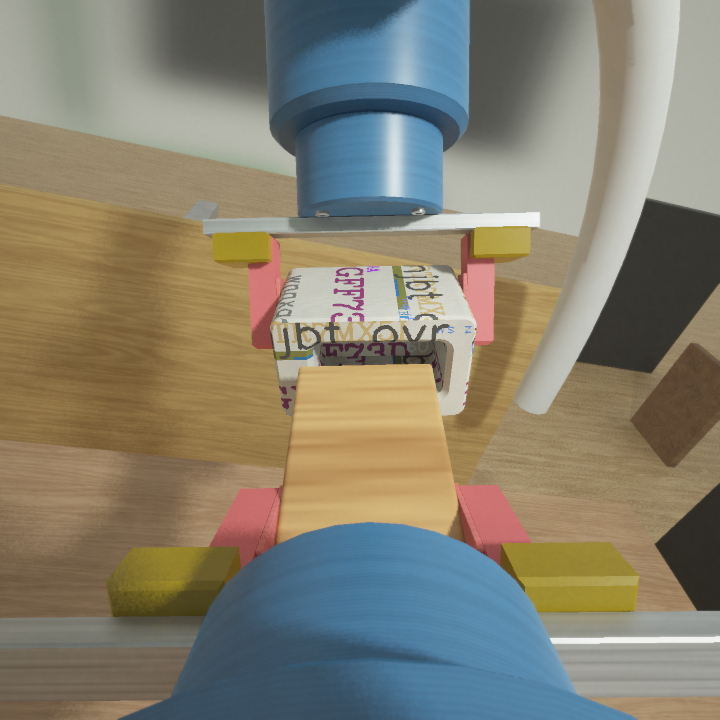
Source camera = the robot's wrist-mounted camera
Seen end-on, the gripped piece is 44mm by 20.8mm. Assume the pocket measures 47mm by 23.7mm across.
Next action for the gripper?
Swing the gripped piece's back end 7.5° closer to the camera, pivoting on its leading end. Shift the gripped piece 5.2 mm right. Then guide it straight in.
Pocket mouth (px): [379, 373]
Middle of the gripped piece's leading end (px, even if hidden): [365, 385]
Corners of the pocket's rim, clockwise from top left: [311, 346], [448, 343], [442, 397], [316, 399]
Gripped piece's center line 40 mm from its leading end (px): [368, 489]
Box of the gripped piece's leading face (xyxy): [301, 363, 429, 405]
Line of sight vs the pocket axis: 36.7°
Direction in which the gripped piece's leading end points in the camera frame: [-0.01, -0.67, 0.74]
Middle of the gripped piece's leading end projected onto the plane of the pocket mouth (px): [365, 373]
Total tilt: 7.5°
